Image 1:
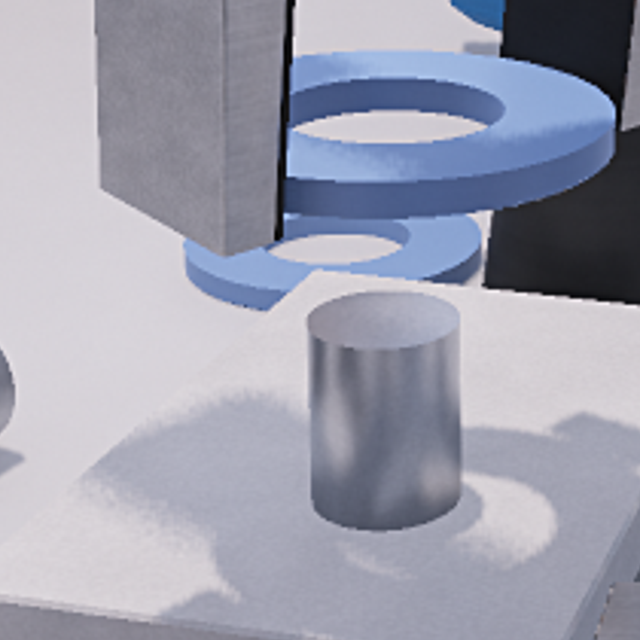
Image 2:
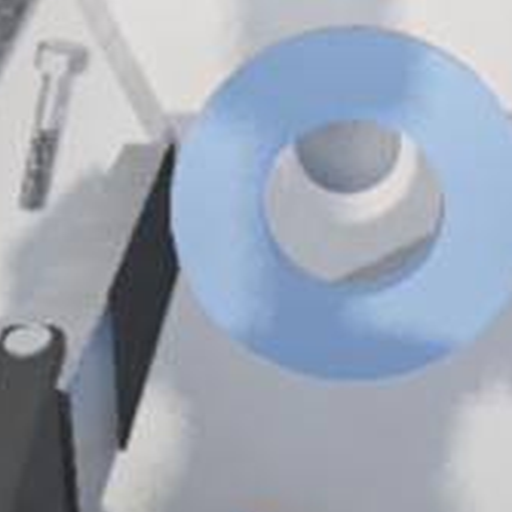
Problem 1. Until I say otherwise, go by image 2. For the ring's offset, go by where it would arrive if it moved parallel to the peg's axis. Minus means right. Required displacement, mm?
0.8 mm
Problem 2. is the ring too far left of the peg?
no
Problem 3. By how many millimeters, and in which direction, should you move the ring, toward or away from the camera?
1.2 mm toward the camera
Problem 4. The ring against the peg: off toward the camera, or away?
away
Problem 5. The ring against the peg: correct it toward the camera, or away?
toward the camera
